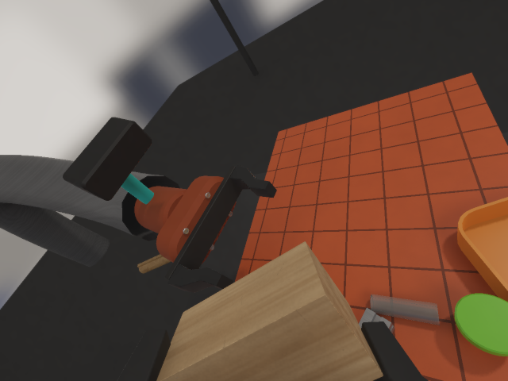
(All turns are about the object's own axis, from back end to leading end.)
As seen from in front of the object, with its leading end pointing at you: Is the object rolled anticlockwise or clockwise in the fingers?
clockwise
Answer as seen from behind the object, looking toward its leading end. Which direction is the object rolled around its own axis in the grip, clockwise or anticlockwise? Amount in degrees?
anticlockwise, 32°
